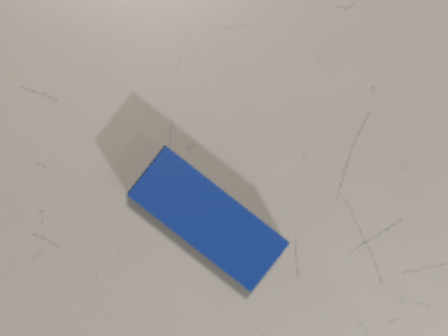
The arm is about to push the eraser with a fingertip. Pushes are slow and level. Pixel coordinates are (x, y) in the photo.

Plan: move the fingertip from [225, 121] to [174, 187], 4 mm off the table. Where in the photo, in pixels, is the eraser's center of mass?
[206, 217]

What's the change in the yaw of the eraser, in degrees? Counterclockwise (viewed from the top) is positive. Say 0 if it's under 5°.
38
